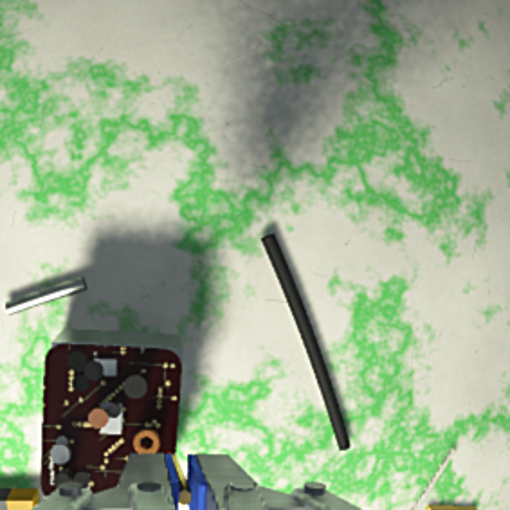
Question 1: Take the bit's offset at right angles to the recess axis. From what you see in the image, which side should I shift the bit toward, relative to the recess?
The left
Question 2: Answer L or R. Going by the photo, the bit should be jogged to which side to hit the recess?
L
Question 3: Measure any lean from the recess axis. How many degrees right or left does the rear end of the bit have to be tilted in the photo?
3° left.
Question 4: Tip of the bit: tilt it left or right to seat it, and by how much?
Right by 3°
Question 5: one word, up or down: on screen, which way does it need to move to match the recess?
up
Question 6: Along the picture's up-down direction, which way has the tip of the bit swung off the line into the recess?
Upward
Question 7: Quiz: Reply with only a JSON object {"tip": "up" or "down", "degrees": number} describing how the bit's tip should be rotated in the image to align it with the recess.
{"tip": "down", "degrees": 4}
